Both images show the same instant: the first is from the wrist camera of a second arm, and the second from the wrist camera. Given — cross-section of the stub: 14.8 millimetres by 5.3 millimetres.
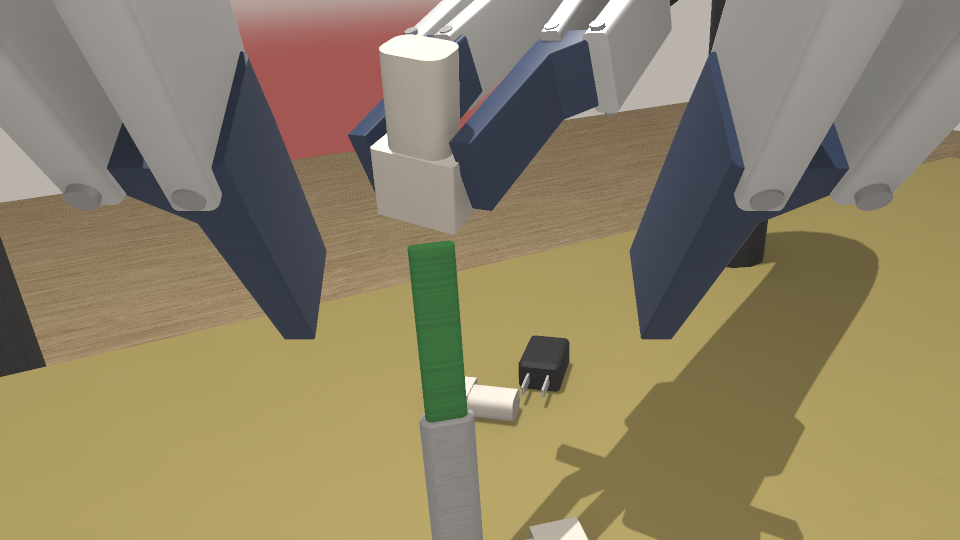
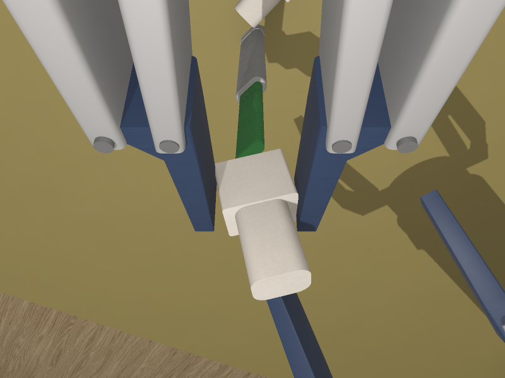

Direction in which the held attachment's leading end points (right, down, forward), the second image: [-0.20, -0.75, 0.63]
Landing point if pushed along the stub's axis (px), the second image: (250, 154)
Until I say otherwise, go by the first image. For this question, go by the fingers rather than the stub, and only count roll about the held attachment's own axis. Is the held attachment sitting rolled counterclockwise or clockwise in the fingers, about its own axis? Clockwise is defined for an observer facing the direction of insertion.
Counterclockwise
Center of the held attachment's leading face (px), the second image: (250, 170)
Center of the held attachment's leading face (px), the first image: (428, 210)
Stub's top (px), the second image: (249, 154)
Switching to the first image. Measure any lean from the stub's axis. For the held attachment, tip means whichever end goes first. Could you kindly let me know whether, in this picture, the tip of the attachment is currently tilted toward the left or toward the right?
The tip is tilted toward the left.
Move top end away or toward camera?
away
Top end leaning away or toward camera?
toward
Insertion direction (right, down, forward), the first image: [0.06, 0.92, 0.38]
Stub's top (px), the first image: (431, 245)
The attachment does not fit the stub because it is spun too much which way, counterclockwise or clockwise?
clockwise
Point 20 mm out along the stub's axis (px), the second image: (249, 183)
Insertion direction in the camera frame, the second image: [0.00, -0.60, 0.80]
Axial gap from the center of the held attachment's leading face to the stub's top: 11.4 mm
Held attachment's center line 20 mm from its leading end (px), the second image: (261, 210)
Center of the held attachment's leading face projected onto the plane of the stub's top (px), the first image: (431, 245)
